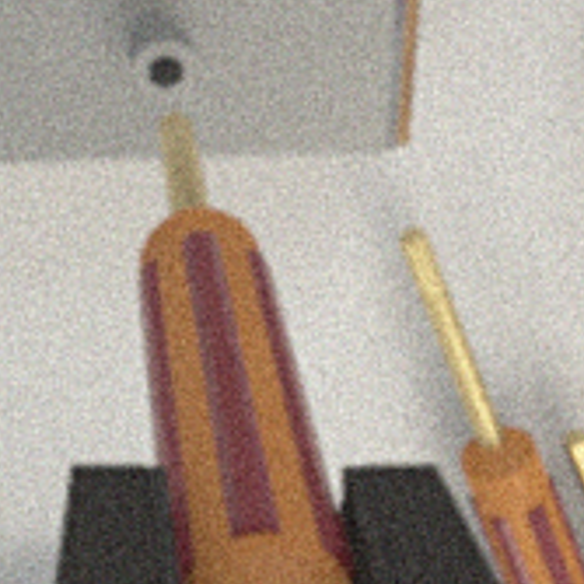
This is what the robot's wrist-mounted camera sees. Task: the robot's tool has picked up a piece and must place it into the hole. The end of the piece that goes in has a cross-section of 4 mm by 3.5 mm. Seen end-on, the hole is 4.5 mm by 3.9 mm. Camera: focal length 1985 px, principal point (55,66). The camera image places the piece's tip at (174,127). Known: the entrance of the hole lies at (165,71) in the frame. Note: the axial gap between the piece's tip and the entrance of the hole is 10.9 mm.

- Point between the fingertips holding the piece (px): (251,536)
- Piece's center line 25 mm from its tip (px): (189,207)
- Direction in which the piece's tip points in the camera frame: [0.00, -0.28, 0.96]
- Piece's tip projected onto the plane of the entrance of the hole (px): (165,80)
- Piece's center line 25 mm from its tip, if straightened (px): (197,252)

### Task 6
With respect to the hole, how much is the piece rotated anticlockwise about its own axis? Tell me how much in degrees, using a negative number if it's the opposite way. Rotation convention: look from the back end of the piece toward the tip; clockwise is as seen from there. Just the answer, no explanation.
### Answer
-1

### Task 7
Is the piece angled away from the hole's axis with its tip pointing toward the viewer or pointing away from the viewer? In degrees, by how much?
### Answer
Away, 11 degrees

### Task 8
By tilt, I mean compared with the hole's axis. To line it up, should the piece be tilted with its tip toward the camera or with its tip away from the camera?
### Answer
Tilt it 11° with its tip toward the camera.

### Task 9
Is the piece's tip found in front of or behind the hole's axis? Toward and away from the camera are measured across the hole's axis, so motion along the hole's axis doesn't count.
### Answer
Behind

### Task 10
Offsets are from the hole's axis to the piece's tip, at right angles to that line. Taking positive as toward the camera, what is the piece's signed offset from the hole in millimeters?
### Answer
-1 mm
